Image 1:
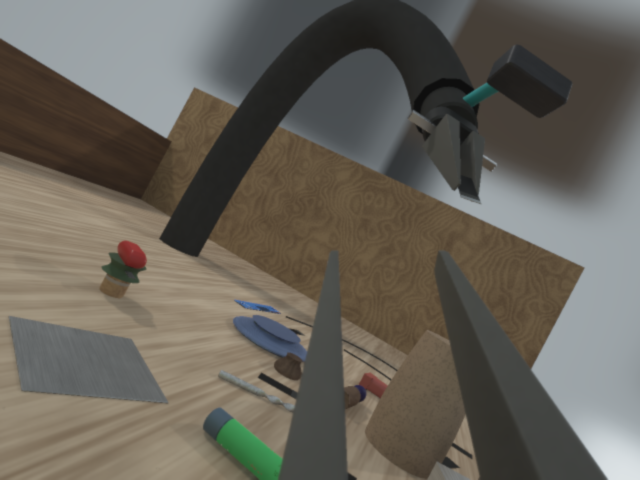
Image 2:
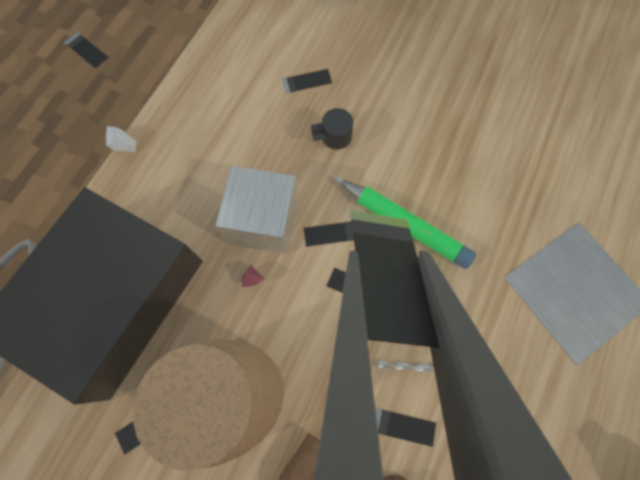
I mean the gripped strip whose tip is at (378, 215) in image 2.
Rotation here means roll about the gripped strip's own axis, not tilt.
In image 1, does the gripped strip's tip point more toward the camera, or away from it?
Toward
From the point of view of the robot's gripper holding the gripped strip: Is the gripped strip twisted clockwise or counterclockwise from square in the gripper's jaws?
Clockwise
